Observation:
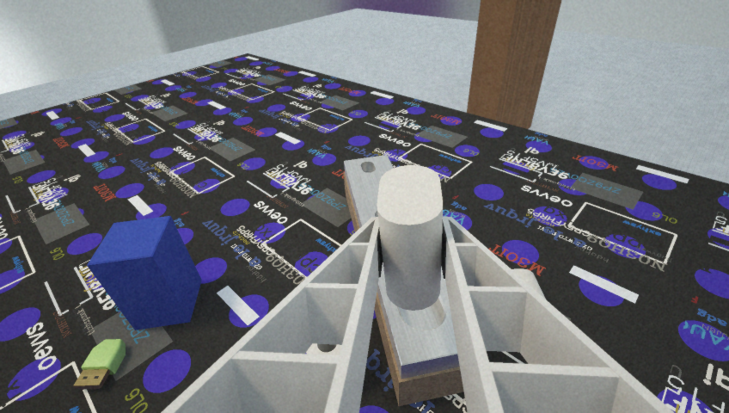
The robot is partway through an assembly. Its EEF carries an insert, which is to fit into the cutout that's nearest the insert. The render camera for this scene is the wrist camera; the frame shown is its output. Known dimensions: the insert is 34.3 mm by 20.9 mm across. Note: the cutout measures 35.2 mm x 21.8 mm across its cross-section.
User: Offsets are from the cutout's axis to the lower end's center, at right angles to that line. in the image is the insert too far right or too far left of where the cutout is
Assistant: too far left
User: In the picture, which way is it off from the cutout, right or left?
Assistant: left
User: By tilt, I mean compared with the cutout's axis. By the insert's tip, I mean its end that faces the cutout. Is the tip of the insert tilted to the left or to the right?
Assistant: The tip is tilted to the right.
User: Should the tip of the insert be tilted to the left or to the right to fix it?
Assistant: The tip should be tilted to the left.
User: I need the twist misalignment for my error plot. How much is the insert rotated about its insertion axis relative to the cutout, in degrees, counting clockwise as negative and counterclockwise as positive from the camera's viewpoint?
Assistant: -16°
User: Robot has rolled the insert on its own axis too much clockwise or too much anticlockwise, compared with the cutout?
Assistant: clockwise
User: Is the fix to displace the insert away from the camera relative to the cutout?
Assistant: Yes
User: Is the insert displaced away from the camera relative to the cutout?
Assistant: No
